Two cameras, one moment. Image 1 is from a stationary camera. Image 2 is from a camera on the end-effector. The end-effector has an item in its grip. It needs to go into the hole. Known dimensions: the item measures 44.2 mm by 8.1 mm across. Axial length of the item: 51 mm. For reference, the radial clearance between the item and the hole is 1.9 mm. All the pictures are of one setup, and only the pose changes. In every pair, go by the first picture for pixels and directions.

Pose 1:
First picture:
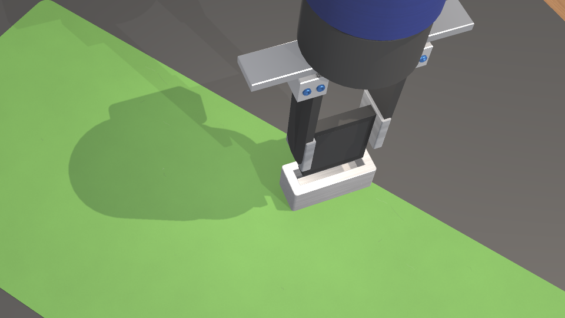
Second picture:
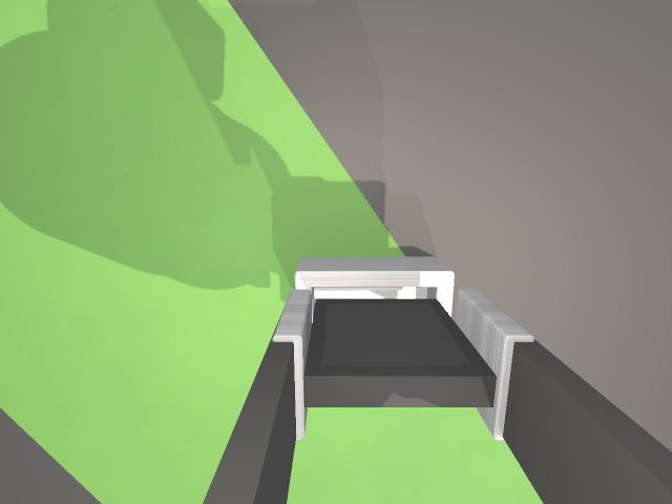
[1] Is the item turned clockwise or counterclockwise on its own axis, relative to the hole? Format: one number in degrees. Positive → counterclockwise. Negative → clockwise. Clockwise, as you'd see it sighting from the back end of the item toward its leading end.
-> 0

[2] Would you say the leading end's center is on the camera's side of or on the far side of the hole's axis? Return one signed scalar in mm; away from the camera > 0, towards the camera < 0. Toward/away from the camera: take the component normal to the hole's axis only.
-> 0
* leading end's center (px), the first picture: x=330, y=162

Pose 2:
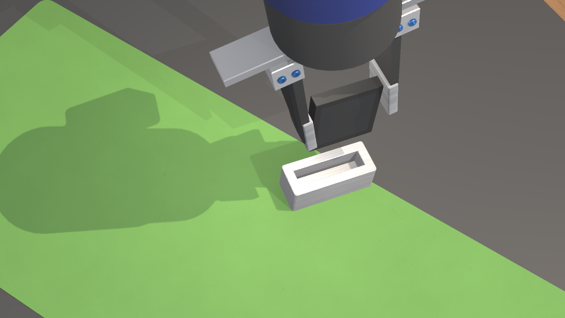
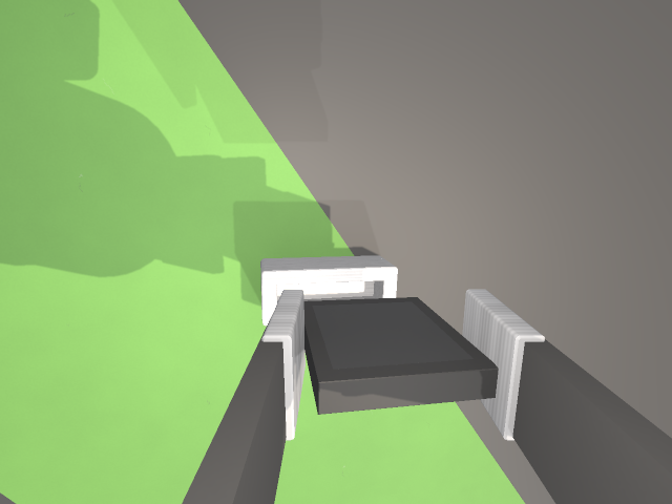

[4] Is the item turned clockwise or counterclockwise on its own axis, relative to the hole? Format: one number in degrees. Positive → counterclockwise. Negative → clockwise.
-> 0

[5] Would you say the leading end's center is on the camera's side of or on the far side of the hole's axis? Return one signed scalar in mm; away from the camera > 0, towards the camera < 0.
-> +6
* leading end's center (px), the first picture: x=338, y=136

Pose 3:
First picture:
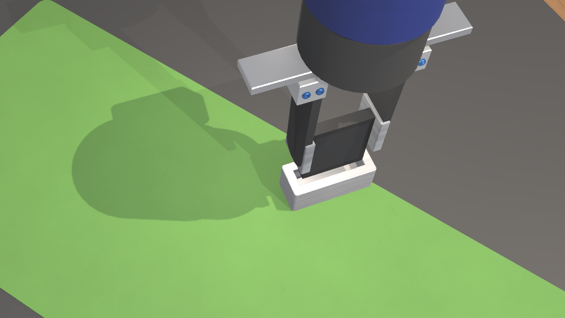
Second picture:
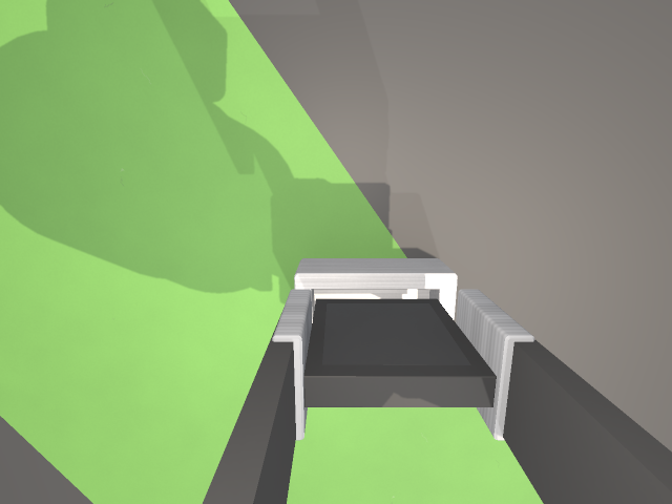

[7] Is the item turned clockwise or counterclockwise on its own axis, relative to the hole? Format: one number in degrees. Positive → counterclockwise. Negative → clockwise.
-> 0

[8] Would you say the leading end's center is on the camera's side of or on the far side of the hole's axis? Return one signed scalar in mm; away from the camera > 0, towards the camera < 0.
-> 0
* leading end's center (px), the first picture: x=330, y=164
